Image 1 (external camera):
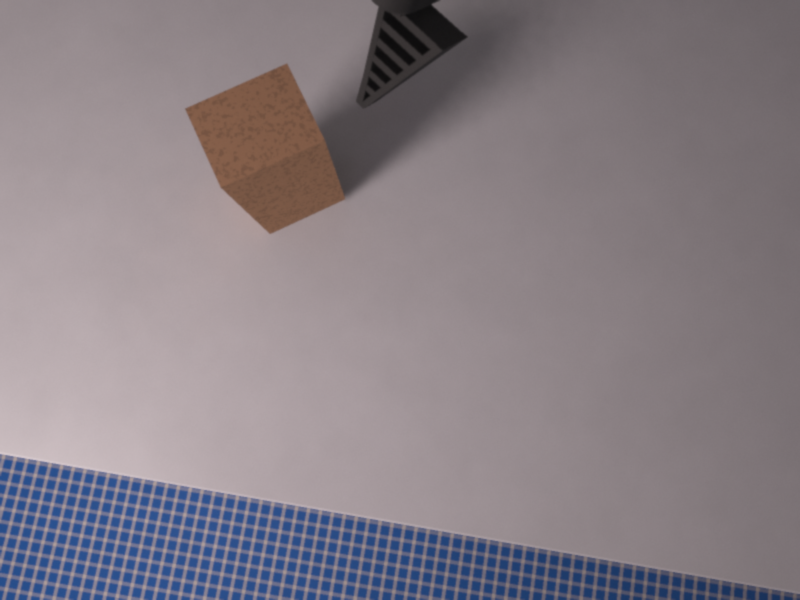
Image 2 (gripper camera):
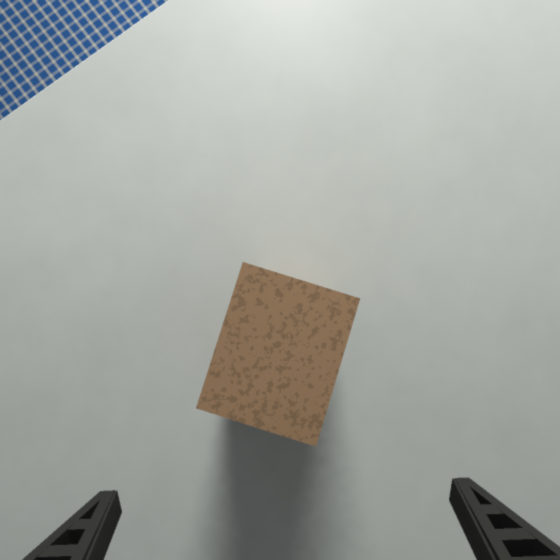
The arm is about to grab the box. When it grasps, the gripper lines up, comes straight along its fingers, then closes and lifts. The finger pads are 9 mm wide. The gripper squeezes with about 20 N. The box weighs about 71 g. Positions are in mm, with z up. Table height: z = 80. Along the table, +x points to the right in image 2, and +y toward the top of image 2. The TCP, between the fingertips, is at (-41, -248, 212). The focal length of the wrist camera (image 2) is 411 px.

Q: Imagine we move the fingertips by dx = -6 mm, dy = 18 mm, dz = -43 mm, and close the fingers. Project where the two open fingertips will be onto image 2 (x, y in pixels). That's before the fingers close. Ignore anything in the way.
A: (146, 407) and (389, 398)

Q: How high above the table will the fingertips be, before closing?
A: 89 mm

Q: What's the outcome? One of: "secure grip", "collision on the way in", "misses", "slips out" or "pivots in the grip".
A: secure grip

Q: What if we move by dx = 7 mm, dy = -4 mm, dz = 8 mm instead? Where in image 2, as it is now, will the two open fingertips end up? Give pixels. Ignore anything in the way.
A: (132, 529) and (486, 516)

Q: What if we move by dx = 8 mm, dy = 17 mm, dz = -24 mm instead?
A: (169, 420) and (444, 411)

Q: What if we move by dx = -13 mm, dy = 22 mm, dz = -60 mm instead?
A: (144, 387) and (365, 379)

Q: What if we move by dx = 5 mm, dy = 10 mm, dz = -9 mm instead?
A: (148, 455) and (453, 445)

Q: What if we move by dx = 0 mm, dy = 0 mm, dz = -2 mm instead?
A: (122, 498) and (448, 486)

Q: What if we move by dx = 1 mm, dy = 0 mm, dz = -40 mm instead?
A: (160, 454) and (410, 445)

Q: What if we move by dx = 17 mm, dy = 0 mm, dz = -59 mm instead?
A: (209, 438) and (432, 430)
